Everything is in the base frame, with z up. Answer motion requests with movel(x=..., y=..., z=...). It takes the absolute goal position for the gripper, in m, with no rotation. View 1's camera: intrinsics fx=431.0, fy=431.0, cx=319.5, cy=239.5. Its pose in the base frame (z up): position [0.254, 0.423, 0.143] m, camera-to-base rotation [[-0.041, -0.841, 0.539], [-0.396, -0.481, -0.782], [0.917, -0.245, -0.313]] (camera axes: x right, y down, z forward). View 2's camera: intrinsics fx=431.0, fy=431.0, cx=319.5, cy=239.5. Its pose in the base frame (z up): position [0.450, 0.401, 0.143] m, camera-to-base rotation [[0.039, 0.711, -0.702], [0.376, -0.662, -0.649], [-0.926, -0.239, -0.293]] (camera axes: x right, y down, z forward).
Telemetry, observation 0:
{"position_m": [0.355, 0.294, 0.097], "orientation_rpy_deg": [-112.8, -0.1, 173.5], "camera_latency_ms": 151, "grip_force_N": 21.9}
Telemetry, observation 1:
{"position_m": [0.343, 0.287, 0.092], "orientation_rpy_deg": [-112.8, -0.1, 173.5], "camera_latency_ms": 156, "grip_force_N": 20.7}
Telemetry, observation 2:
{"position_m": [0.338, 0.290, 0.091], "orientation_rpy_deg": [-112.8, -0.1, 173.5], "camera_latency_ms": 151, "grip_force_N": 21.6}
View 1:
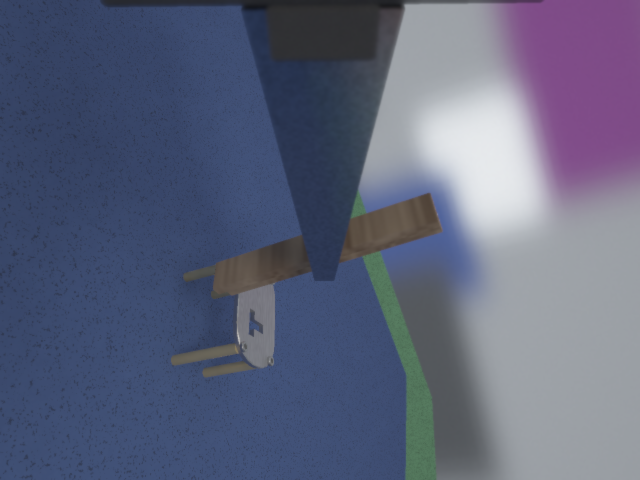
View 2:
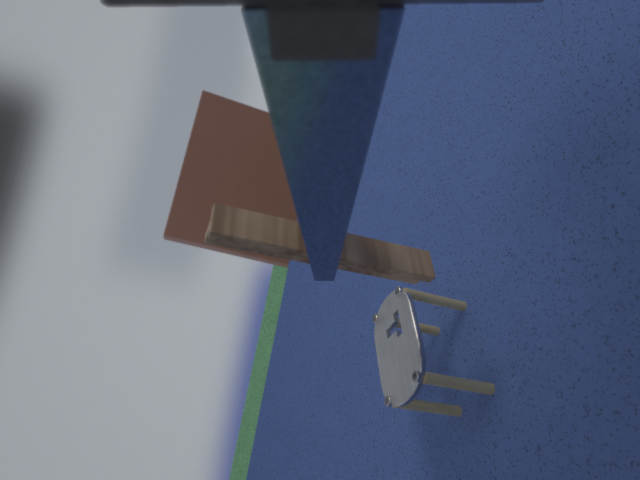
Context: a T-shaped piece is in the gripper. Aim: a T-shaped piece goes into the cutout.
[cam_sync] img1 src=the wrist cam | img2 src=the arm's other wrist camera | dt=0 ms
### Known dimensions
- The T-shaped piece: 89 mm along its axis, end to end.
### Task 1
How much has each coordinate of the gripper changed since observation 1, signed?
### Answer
[-0.005, 0.003, -0.001]
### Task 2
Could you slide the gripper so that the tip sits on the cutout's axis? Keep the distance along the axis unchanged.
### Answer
movel(x=0.337, y=0.247, z=0.091)
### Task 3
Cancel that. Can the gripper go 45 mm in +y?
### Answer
movel(x=0.338, y=0.335, z=0.091)
